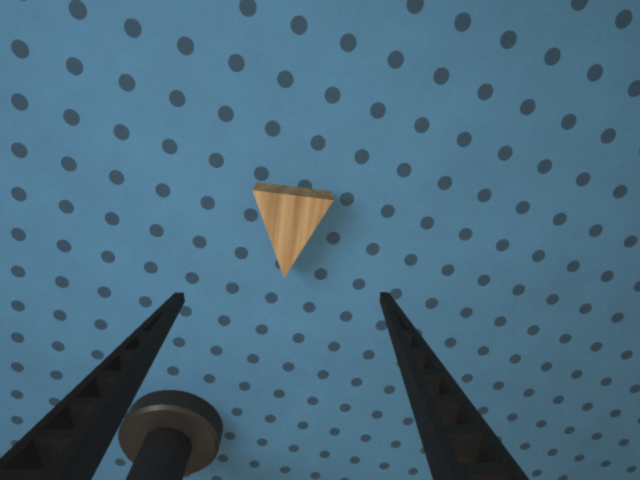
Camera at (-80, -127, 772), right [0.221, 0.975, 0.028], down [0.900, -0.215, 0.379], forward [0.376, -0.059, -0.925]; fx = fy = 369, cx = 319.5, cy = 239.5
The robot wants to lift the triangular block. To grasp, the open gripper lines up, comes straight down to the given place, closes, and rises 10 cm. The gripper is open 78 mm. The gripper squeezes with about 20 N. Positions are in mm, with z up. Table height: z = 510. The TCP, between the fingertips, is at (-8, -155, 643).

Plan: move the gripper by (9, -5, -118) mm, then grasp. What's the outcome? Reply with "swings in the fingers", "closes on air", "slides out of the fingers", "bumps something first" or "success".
success

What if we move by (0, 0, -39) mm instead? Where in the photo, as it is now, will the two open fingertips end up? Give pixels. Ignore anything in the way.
(208, 255) and (366, 256)

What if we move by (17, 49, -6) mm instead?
(314, 300) and (496, 300)
